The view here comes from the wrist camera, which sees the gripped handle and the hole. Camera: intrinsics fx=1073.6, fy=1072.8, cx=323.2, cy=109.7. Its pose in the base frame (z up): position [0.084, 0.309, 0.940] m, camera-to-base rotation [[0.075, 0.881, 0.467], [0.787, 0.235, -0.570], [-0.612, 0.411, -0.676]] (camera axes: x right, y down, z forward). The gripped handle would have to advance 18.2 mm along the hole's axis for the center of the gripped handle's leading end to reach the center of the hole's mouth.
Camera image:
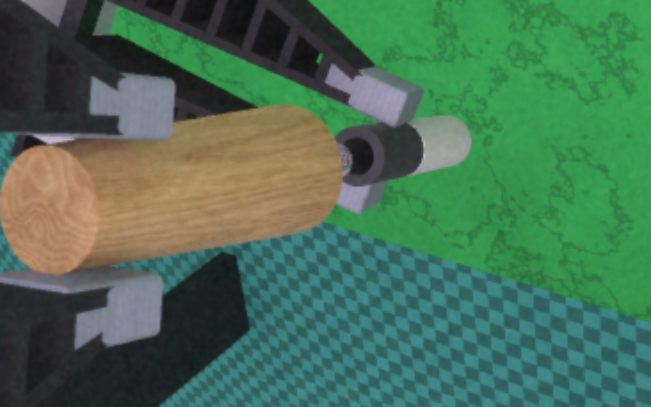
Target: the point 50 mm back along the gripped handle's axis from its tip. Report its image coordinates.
(206, 182)
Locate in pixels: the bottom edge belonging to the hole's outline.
(359, 175)
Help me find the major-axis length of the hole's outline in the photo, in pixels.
38 px
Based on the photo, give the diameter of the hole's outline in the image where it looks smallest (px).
34 px
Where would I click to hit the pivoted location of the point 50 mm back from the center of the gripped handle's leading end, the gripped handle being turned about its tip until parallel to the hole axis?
(206, 182)
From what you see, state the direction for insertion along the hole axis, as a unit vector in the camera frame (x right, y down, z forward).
[0.47, -0.04, 0.88]
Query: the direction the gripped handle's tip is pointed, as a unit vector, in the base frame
[0.41, -0.14, -0.90]
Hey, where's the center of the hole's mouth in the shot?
(356, 156)
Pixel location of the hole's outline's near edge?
(373, 153)
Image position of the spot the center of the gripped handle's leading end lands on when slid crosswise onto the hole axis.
(319, 162)
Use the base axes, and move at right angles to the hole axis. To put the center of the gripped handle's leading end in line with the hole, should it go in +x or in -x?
+x
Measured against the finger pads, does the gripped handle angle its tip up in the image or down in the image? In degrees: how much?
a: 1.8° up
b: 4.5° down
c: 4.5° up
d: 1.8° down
c
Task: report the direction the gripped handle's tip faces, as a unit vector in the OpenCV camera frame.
[0.47, -0.04, 0.88]
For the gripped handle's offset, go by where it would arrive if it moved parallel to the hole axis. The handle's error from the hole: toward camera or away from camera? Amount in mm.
Toward camera, 4.4 mm.
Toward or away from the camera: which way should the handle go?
Away from the camera
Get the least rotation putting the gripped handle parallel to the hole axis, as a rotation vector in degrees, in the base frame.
[0, 0, 0]
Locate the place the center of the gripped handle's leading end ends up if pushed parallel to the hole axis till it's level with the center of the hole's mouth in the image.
(373, 154)
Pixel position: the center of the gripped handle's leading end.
(337, 160)
